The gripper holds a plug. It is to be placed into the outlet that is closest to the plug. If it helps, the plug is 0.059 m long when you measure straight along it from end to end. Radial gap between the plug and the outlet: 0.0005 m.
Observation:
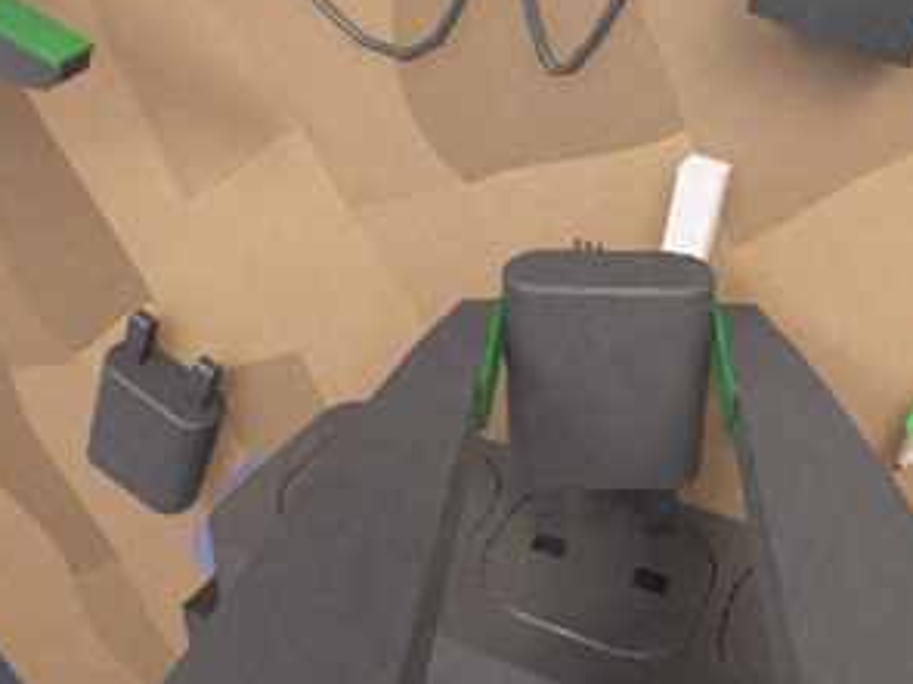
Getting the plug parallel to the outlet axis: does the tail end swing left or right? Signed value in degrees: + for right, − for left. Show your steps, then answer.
Tip at (604, 528)
50 mm back along its center line: (608, 314)
If it were straight, that would be at (620, 315)
The difference has a component of 12.7 px left
At about 5.69 px/mm, that's 12.7 / 5.69 = 2.2 mm
Its tail end leans asin(2.2 / 50) = 3° that way, so its tip points right
So: 3
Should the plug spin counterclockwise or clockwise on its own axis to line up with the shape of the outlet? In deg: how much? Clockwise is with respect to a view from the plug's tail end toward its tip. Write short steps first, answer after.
Across its tip, its midline runs from (533, 527) to (674, 530)
Matched to the outlet, that would run from (540, 509) to (671, 549)
So it's rolled about 21° counterclockwise
So: 21° clockwise
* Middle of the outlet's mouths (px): (599, 562)
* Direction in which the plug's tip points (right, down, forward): [-0.02, 0.91, 0.42]
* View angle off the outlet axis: 43°
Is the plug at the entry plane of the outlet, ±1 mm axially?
No
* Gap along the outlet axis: 7.7 mm
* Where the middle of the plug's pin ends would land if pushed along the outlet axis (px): (601, 557)
